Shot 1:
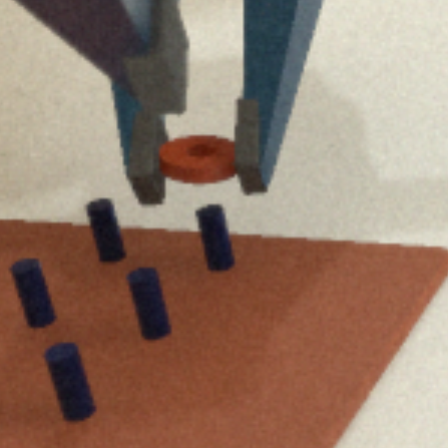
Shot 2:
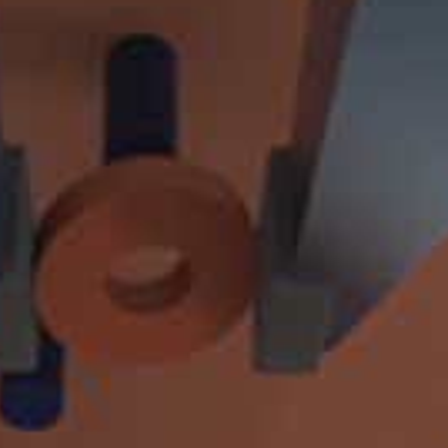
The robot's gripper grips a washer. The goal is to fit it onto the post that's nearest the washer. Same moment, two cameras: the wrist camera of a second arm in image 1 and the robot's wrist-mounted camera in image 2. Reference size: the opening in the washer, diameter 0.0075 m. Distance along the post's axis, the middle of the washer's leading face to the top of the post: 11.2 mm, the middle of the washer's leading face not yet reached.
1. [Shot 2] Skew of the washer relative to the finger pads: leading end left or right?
left
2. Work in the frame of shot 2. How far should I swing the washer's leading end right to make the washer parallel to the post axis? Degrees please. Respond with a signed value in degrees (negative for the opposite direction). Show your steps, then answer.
Leading end at (141, 248)
10 mm back along its center line: (160, 327)
If it were straight, that would be at (140, 327)
The difference has a component of 20.2 px right
At about 12.25 px/mm, that's 20.2 / 12.25 = 1.6 mm
Its back end leans asin(1.6 / 10) = 9° that way, so its leading end points left
Answer: 9
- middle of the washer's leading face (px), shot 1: (201, 167)
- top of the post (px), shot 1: (209, 210)
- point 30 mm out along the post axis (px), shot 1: (183, 92)
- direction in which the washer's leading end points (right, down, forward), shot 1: [-0.03, 0.86, 0.51]
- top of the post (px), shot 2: (139, 165)
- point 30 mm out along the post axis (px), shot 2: (136, 401)
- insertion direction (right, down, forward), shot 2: [0.00, -0.79, 0.61]
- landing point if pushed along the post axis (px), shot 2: (142, 165)
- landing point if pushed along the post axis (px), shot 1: (210, 210)
